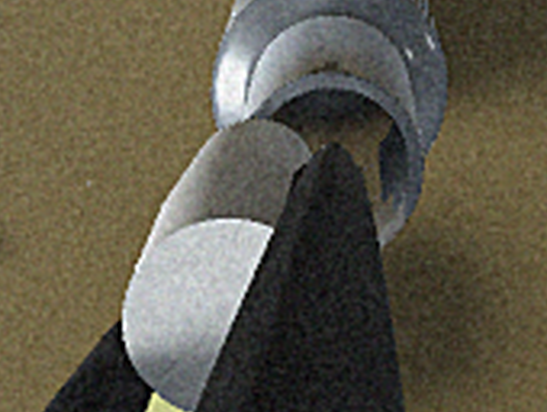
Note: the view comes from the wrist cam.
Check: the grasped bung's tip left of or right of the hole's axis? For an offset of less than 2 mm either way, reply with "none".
left

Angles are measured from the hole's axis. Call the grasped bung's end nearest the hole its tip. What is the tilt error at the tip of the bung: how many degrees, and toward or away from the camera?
6° toward the camera

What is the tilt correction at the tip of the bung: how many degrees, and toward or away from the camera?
6° away from the camera

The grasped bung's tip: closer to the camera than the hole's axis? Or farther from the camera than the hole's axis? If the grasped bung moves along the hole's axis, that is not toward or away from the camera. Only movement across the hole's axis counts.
farther

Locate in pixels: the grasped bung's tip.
(255, 178)

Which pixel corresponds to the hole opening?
(329, 169)

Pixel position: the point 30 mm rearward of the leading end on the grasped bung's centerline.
(233, 289)

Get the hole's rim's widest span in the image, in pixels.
165 px

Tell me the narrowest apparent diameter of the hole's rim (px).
159 px

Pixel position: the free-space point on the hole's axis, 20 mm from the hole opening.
(328, 220)

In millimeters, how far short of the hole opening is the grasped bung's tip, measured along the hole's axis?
1.2 mm

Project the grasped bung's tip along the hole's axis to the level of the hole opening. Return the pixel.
(255, 175)
